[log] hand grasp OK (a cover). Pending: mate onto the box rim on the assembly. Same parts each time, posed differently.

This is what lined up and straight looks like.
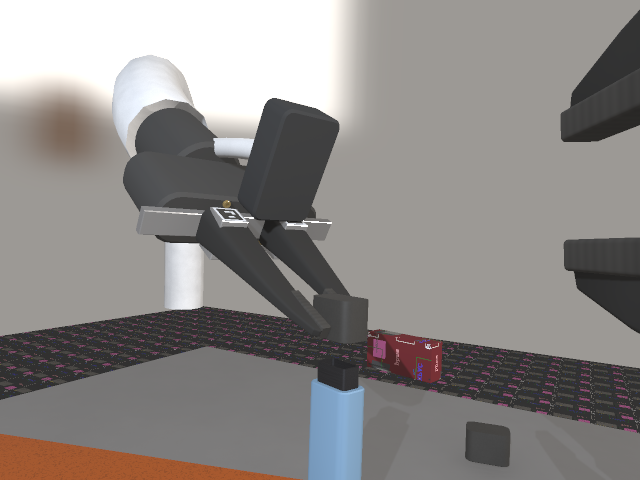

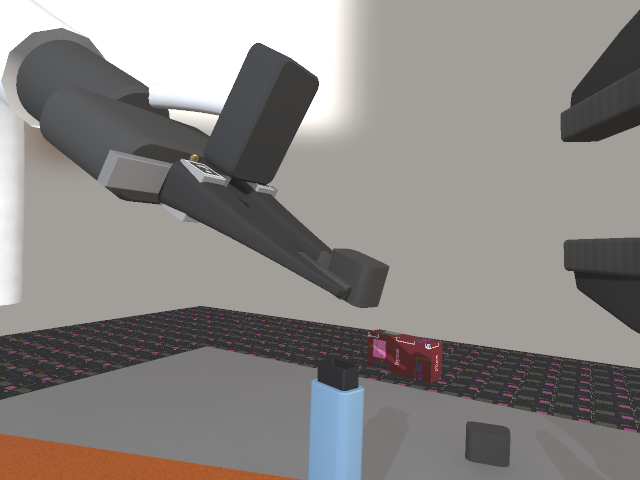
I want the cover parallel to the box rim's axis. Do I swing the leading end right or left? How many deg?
right, 12.6°

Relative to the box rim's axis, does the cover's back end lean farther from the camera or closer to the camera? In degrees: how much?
closer, 10.7°

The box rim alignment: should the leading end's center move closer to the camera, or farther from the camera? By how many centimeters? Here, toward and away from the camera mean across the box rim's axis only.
farther, 0.4 cm

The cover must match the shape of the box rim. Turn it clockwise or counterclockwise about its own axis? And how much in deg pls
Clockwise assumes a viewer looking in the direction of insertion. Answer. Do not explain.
clockwise, 2.4°

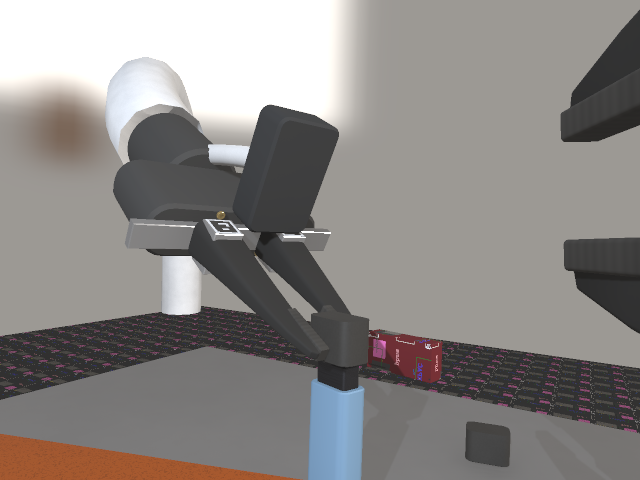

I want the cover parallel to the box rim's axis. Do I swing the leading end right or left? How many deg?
0.0°

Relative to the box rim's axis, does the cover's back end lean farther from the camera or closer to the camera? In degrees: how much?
0.0°

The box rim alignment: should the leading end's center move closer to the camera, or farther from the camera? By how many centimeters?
farther, 1.2 cm

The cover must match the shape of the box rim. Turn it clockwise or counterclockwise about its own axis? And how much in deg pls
0.0°

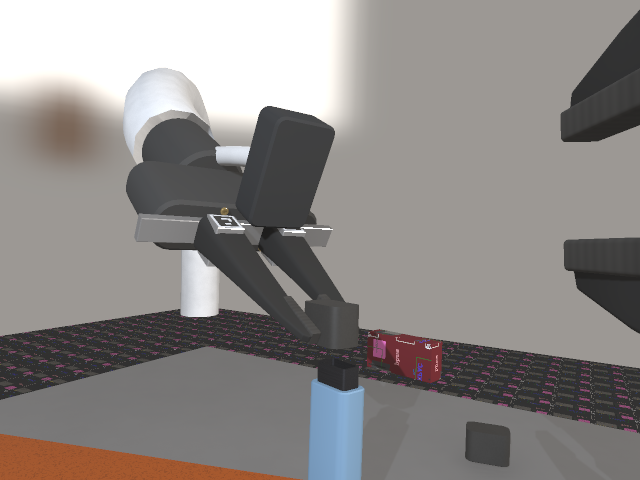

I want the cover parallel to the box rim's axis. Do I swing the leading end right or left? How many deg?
left, 0.4°

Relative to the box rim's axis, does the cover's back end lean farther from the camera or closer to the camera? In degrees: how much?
farther, 0.9°

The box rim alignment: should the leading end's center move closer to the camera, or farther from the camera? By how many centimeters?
farther, 0.1 cm

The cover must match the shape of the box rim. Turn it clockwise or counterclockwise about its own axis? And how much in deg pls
counterclockwise, 2.8°

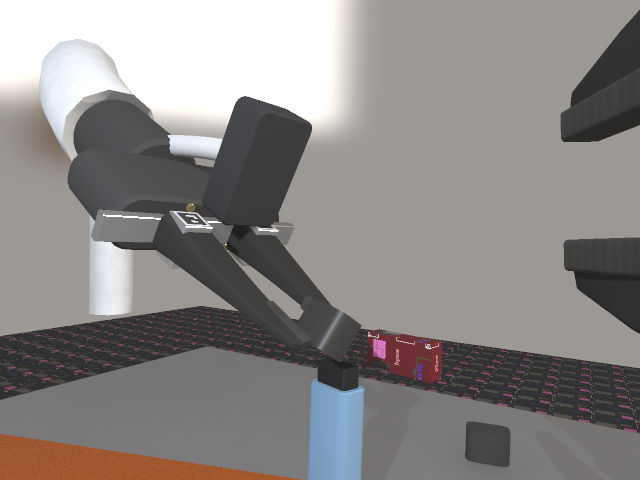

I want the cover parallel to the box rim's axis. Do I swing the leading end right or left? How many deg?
right, 29.0°

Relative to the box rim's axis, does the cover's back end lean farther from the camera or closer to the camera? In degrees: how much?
farther, 14.1°

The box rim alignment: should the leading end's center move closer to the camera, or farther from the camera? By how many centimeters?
farther, 1.0 cm

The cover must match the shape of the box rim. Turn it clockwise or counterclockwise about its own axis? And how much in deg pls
counterclockwise, 1.2°

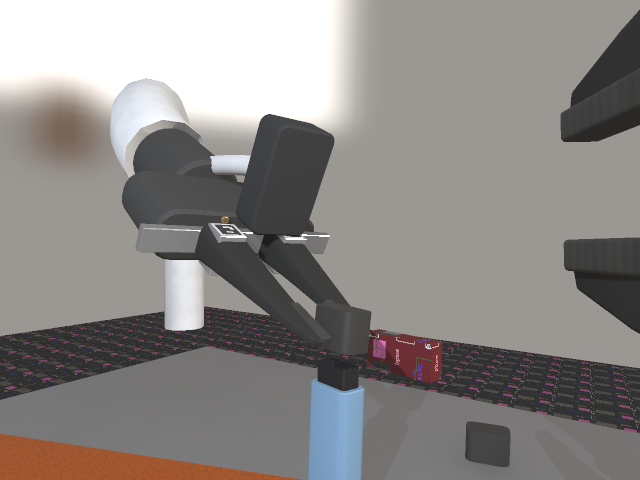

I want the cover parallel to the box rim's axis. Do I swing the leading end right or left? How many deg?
right, 3.8°

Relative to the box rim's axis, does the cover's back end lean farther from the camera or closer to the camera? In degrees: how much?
farther, 0.4°

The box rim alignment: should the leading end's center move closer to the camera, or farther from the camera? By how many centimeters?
0.0 cm

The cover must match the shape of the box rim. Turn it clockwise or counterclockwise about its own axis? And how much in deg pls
0.0°

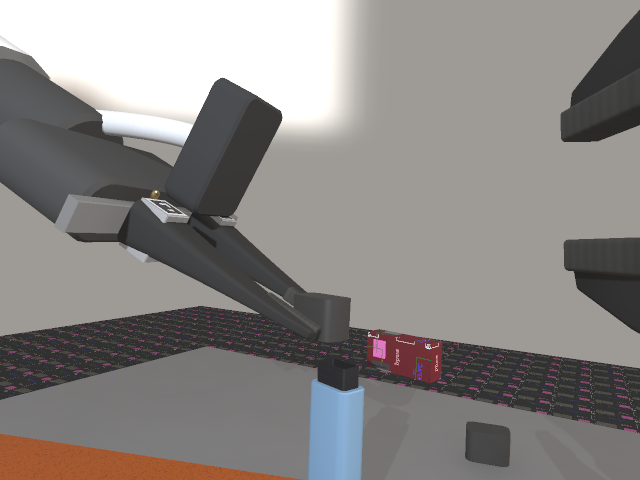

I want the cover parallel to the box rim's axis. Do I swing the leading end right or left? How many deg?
right, 1.1°

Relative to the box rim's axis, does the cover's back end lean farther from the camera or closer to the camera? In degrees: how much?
farther, 0.8°

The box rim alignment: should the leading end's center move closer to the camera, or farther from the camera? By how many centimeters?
farther, 0.4 cm

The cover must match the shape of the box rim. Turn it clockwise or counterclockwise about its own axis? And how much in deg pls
clockwise, 6.4°

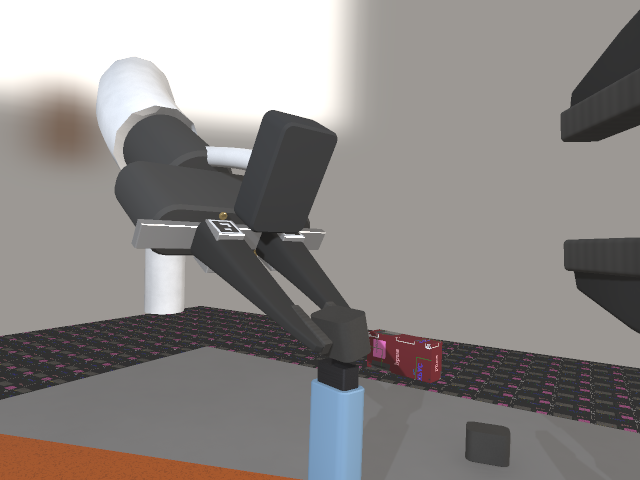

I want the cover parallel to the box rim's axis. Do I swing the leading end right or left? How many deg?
left, 10.8°

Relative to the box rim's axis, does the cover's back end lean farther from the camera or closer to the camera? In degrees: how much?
closer, 10.3°

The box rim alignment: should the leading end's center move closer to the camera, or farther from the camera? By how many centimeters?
closer, 0.2 cm

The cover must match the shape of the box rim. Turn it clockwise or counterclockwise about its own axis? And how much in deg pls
counterclockwise, 1.3°
